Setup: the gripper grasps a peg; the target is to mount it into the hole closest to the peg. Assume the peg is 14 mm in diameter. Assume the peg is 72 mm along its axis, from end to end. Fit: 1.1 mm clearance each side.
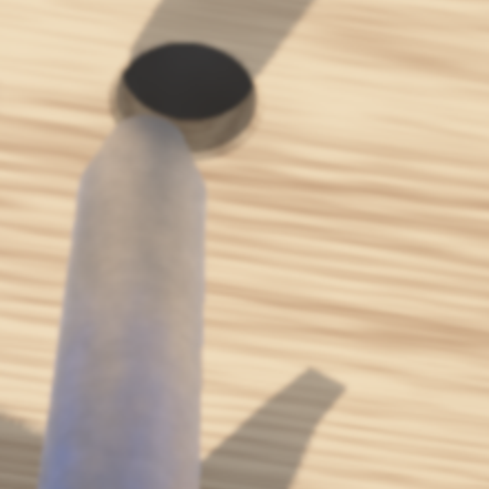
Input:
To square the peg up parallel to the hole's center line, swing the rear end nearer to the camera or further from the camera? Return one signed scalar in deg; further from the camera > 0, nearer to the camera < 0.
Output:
2
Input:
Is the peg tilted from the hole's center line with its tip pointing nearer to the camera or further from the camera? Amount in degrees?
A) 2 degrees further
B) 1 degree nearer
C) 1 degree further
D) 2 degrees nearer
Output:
A
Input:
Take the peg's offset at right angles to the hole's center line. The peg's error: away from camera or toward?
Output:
Away from the camera.
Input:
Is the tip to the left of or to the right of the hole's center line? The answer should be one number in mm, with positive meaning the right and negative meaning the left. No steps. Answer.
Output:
-4
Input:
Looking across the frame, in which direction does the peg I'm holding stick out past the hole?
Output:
To the left.
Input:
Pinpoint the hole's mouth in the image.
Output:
(186, 103)
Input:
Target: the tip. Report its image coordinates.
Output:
(146, 146)
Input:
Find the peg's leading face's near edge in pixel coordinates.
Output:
(148, 115)
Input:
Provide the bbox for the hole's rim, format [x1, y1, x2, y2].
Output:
[115, 46, 257, 156]
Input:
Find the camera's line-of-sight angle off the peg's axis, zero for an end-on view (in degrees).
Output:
39
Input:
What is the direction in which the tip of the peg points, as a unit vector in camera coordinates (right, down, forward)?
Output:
[0.01, -0.61, 0.79]
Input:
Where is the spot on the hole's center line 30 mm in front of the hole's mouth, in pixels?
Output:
(172, 297)
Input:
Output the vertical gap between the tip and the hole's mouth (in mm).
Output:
3
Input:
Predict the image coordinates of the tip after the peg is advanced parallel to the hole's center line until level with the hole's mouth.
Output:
(148, 129)
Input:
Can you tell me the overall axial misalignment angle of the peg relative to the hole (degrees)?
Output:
2
